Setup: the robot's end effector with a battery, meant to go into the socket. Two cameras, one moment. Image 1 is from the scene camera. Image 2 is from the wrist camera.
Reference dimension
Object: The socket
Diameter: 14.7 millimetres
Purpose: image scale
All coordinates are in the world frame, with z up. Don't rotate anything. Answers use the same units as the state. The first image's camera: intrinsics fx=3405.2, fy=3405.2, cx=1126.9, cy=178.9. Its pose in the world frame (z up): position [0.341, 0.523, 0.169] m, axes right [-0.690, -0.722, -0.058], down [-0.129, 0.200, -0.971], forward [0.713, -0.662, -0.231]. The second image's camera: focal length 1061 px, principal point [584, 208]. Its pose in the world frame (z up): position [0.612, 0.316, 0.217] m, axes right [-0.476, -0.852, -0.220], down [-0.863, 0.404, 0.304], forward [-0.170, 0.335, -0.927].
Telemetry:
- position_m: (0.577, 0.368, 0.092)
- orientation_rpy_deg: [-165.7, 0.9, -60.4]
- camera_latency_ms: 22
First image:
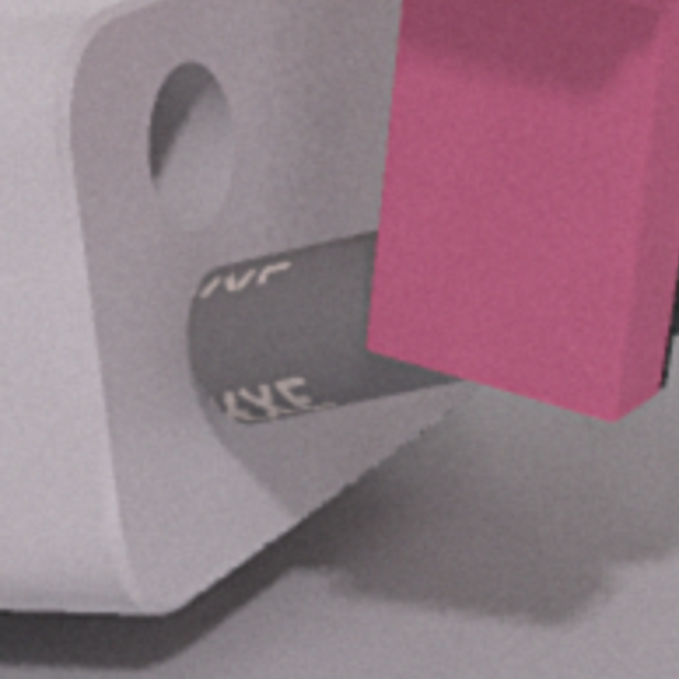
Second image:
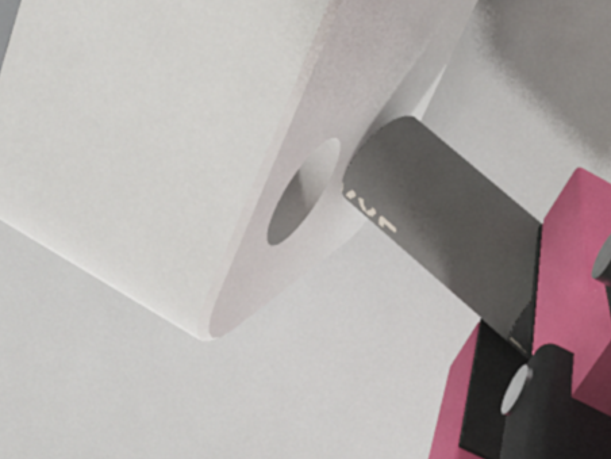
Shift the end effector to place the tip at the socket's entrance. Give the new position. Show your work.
Now at (0.577, 0.368, 0.092)
Move by (0.001, 0.001, 0.018)
x: 0.577 + 0.001 = 0.578
y: 0.368 + 0.001 = 0.369
z: 0.092 + 0.018 = 0.110
Answer: (0.578, 0.369, 0.110)
